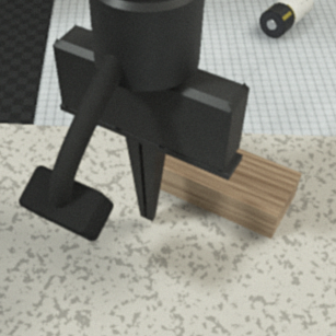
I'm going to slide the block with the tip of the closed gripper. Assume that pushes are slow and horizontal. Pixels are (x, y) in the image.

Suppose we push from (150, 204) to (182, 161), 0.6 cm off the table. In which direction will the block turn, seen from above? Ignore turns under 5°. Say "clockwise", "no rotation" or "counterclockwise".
clockwise
